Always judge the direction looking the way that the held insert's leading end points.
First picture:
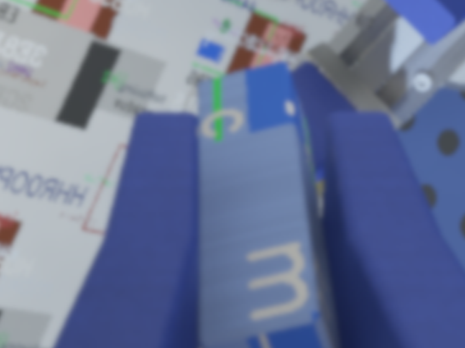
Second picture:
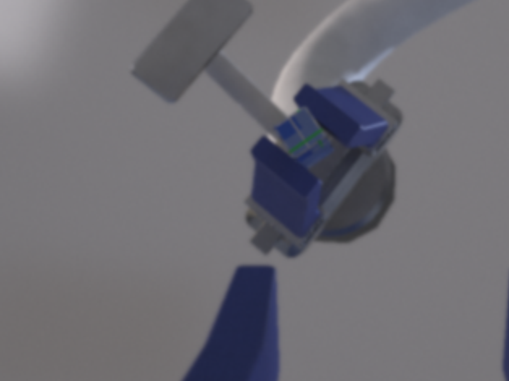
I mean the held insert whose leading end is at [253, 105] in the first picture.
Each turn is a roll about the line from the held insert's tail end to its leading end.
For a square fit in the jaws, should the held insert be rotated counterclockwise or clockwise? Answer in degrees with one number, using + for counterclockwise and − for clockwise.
-17
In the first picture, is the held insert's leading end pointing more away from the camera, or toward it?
Away
